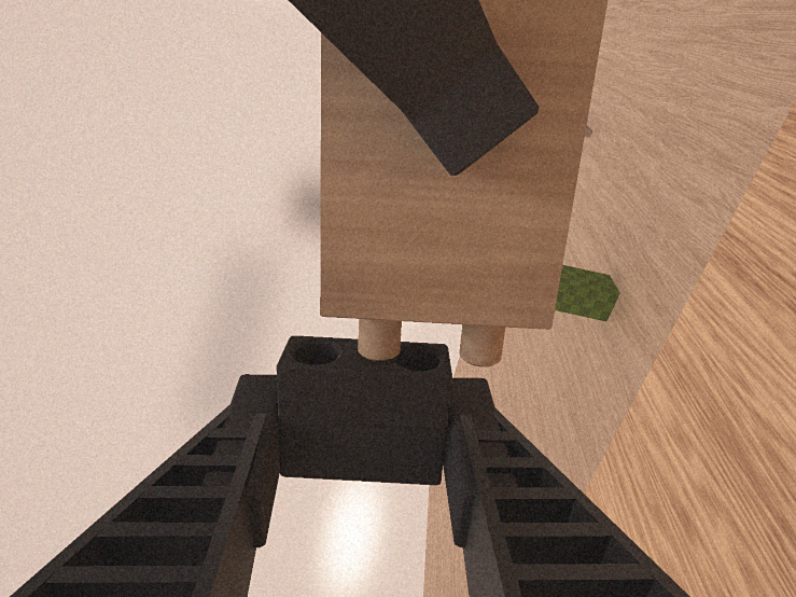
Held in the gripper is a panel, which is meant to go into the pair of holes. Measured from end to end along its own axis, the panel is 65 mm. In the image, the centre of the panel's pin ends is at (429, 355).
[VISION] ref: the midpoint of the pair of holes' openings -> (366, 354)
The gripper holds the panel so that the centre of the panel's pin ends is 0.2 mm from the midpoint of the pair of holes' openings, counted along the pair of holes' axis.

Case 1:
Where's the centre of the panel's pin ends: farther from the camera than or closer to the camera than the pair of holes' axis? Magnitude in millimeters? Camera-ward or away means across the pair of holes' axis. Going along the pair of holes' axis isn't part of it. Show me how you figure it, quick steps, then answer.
Tip at (429, 355), pair of holes at (366, 354)
Gap along the axis ≈ 0.2 mm
Pushed straight in, it lands at (429, 356)
Its miss has a component of 1.7 px farther from the camera
Scale that way ≈ 2.53 px/mm
Offset = 1.7 / 2.53 = 0.7 mm
Final answer: 0.7 mm farther
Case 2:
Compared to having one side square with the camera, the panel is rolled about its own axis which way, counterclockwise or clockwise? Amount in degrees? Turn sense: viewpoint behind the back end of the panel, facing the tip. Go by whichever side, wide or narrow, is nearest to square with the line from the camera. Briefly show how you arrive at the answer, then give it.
Across its tip, its midline runs from (358, 351) to (499, 359)
Square to the camera, that would run from (359, 348) to (500, 362)
So it's rolled about 5° counterclockwise
Final answer: 5 deg counterclockwise
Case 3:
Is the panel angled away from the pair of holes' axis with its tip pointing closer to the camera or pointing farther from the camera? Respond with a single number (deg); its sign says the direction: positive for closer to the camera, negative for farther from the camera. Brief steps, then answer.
Tip at (429, 355)
30 mm back along its center line: (442, 203)
If it were straight, that would be at (442, 204)
The difference has a component of 0.7 px farther from the camera
At about 1.3 px/mm, that's 0.7 / 1.3 = 0.5 mm
Its back end leans asin(0.5 / 30) = 1° that way, so its tip points closer to the camera
Final answer: 1
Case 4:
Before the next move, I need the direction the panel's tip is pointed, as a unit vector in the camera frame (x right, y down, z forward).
[-0.05, 0.94, 0.34]
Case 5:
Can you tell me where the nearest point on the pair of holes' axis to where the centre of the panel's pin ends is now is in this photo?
(366, 353)
